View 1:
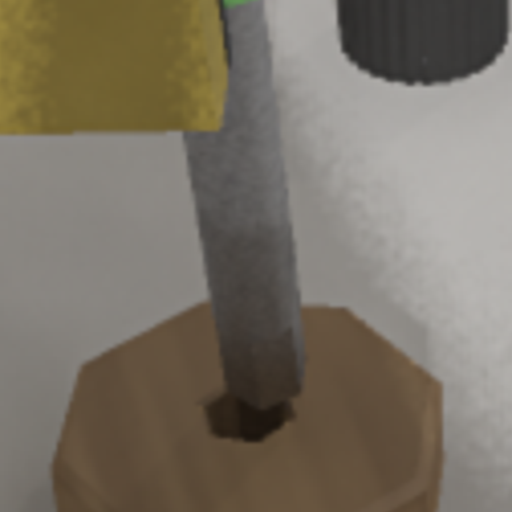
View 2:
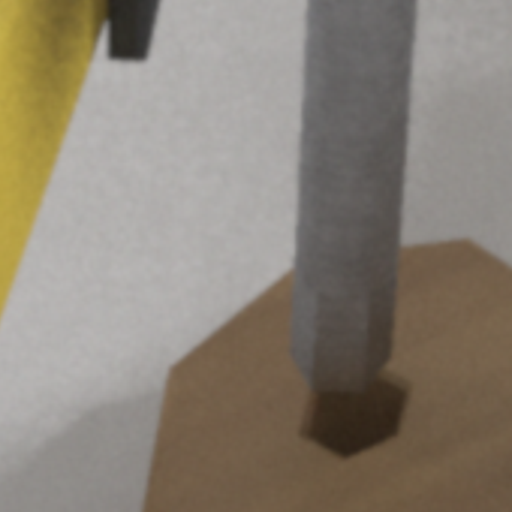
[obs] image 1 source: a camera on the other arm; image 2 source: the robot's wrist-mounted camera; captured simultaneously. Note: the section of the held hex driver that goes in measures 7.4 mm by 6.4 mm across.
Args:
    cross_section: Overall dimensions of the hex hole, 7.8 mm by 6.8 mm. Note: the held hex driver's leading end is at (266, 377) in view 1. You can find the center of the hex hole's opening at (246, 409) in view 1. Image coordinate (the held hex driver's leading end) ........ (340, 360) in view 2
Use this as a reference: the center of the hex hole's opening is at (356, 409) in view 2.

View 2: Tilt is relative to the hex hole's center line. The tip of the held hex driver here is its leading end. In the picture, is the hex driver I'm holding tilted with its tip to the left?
Yes
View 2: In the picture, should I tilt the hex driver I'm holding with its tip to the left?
No
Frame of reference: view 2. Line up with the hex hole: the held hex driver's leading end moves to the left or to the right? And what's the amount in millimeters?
0 mm
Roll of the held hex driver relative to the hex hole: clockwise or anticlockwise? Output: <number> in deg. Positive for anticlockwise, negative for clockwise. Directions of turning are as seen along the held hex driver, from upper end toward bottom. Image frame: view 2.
-22
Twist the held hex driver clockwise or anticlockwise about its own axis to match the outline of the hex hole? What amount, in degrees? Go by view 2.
anticlockwise, 22 deg
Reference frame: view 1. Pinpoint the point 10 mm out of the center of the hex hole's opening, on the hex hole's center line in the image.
(239, 320)
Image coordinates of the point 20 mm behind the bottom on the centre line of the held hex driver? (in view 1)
(245, 228)
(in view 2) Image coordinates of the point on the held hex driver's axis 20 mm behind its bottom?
(353, 150)
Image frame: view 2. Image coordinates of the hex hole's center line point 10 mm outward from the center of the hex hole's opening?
(332, 309)
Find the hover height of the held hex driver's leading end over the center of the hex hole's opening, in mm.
3 mm
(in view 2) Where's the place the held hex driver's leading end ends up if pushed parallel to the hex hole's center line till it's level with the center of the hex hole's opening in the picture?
(347, 390)
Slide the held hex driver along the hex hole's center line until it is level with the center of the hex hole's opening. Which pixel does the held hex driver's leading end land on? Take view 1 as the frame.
(268, 404)
